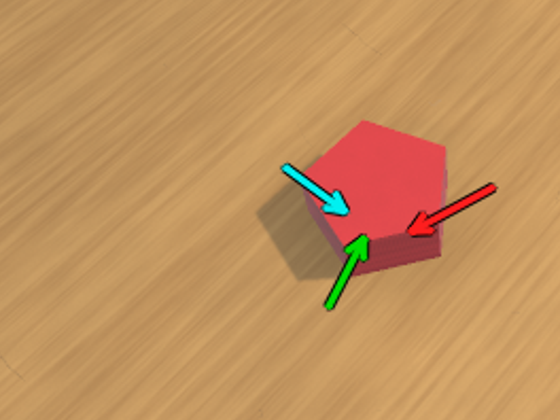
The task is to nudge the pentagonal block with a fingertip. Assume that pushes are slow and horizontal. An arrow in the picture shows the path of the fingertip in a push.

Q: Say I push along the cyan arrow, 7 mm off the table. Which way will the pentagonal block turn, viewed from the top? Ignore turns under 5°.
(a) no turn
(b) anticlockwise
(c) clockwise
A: b
